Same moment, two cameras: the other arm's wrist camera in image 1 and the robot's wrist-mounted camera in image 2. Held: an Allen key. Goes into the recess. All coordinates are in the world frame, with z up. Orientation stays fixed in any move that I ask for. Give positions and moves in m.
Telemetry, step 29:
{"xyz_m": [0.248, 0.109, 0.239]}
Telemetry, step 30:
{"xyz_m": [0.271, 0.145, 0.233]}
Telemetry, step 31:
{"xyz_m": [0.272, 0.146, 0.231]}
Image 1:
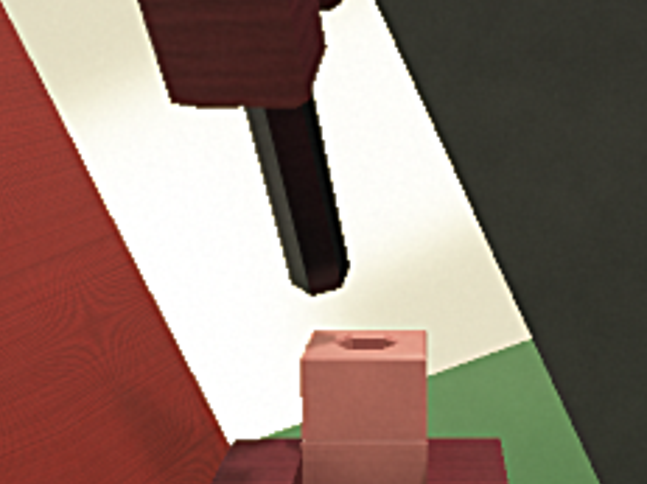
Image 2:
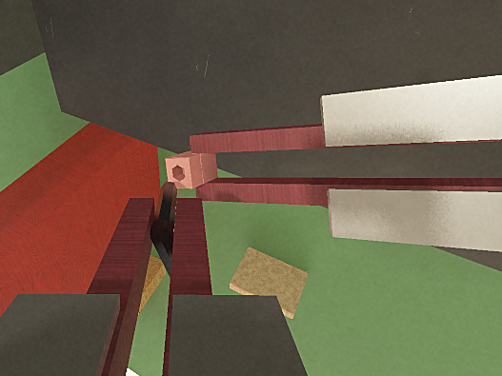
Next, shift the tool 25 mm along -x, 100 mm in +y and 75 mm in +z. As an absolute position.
[0.247, 0.246, 0.306]
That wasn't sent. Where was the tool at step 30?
[0.271, 0.145, 0.233]
